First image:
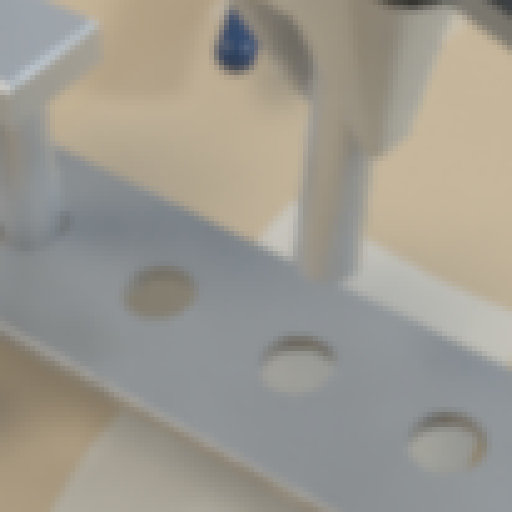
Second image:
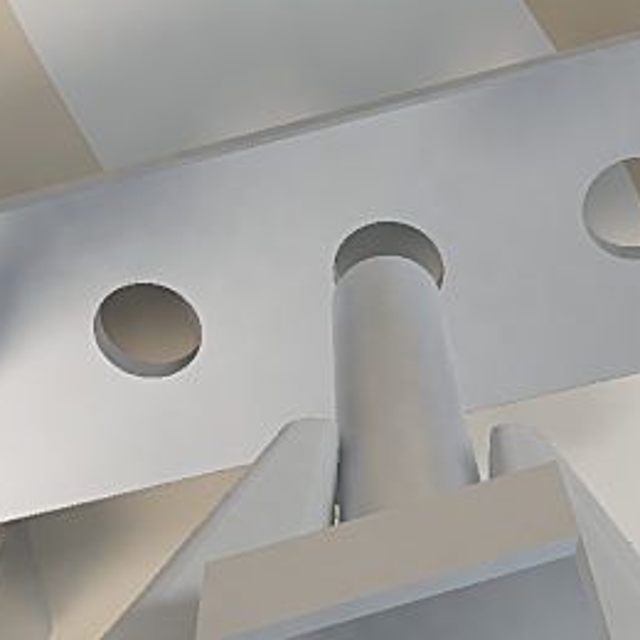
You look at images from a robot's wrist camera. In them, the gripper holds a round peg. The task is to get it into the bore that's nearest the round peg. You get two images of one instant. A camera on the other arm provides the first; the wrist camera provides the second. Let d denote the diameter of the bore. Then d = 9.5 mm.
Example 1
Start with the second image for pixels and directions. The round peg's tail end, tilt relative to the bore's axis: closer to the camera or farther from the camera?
closer
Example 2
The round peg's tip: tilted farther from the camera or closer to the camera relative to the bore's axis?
farther
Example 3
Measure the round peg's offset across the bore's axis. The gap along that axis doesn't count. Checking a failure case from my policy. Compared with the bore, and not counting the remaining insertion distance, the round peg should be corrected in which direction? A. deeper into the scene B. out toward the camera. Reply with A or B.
A
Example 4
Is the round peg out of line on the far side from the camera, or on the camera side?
On the camera side, 4.6 mm.
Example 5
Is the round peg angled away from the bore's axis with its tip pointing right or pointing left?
left
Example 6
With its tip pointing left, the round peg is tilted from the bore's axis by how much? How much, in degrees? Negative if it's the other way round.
+4.7
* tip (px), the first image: (326, 265)
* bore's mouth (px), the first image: (297, 364)
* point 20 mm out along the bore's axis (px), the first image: (291, 240)
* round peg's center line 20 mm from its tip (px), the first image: (341, 136)
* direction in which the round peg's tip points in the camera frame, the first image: [-0.11, 0.81, 0.57]
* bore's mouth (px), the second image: (388, 271)
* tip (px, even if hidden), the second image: (385, 300)
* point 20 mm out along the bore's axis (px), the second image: (378, 400)
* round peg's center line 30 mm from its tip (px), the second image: (414, 530)
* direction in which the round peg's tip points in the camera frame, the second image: [-0.07, -0.29, 0.95]
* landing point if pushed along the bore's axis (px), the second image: (391, 222)
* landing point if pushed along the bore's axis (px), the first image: (329, 347)
